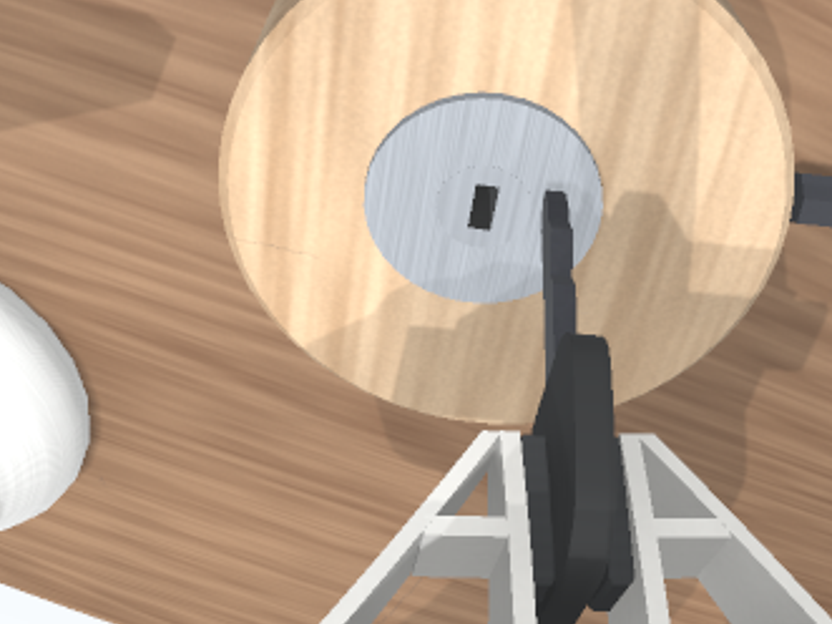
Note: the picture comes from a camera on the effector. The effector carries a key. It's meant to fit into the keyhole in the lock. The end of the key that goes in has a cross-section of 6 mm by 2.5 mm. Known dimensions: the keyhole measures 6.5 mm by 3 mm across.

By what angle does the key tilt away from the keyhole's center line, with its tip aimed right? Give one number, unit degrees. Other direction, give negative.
1
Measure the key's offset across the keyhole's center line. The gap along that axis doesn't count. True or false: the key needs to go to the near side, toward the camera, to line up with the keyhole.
False
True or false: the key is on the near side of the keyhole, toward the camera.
True
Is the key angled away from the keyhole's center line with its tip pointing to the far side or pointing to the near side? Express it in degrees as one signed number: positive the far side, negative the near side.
-12
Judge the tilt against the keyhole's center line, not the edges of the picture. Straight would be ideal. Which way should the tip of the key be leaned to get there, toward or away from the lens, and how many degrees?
Away from the lens, 12°
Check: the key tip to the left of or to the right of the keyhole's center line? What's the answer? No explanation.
Right
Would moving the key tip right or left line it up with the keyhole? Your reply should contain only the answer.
Left
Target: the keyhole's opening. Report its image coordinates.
(483, 207)
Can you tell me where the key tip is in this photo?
(554, 196)
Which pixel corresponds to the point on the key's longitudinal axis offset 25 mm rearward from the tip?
(562, 366)
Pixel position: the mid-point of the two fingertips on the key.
(561, 452)
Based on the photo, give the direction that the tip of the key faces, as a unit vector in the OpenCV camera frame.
[0.20, -0.76, 0.62]
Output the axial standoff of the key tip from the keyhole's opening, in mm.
3.0
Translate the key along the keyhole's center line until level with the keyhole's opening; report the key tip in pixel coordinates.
(552, 183)
